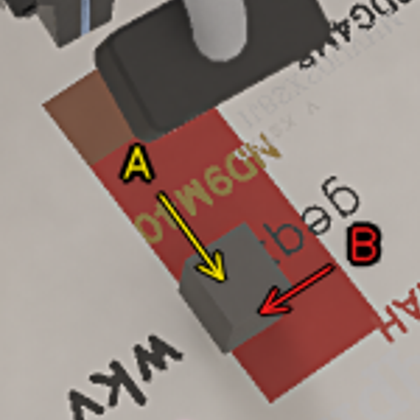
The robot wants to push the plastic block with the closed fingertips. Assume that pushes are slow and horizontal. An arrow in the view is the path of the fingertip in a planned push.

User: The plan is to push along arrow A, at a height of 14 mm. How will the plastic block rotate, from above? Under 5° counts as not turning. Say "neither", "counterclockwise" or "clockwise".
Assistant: neither
